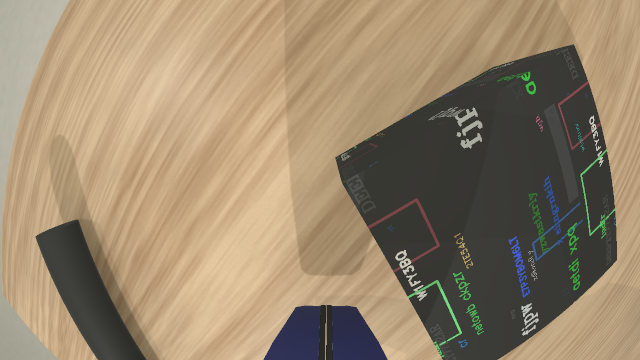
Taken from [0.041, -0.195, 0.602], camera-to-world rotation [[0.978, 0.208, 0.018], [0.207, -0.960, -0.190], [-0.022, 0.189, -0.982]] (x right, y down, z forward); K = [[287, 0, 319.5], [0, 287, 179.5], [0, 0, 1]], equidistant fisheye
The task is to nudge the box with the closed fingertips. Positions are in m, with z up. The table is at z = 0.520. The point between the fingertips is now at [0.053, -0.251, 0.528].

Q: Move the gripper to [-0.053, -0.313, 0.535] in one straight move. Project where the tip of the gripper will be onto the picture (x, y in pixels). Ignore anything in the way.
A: [81, 347]

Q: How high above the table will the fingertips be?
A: 0.015 m

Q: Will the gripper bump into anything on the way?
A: Yes.

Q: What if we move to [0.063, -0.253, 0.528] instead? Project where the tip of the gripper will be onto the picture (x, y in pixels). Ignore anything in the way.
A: [355, 322]
